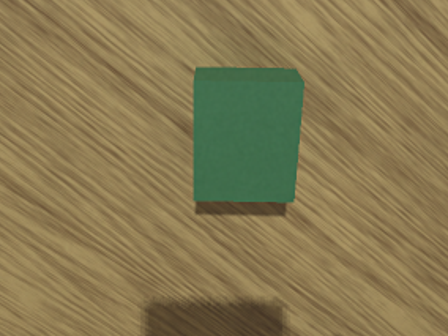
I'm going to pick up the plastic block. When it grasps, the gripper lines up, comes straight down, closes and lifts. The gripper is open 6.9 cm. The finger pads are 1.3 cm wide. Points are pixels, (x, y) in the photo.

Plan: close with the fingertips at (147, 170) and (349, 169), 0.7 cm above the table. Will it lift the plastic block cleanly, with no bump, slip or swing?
Yes.
